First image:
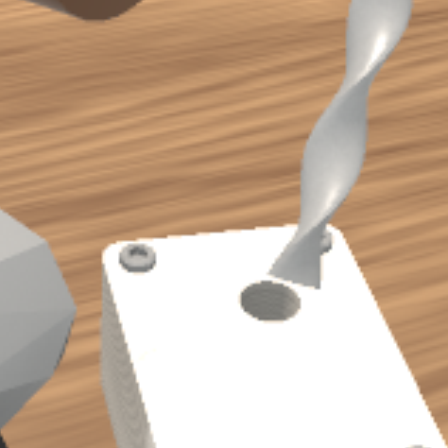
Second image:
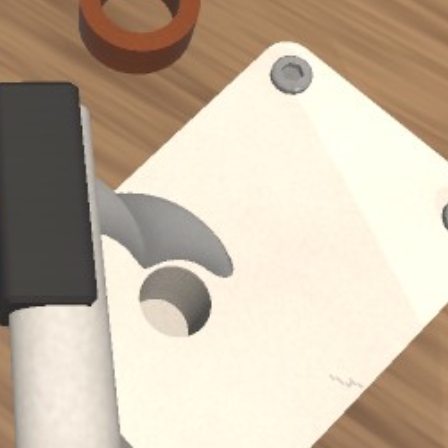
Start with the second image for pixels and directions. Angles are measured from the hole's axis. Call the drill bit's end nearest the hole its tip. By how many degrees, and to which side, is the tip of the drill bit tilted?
34° to the right

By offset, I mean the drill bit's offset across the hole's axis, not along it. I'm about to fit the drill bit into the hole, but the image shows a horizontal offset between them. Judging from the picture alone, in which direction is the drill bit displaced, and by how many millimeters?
Right, 4.0 mm.

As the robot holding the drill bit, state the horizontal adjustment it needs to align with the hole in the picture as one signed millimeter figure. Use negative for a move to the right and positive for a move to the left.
+4.0 mm

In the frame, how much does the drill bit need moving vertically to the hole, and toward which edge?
4.9 mm, toward the bottom edge

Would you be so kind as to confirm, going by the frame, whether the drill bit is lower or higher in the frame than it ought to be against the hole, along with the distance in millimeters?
Higher, 4.9 mm

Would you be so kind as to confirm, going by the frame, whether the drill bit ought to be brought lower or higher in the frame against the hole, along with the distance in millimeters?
Lower, 4.9 mm
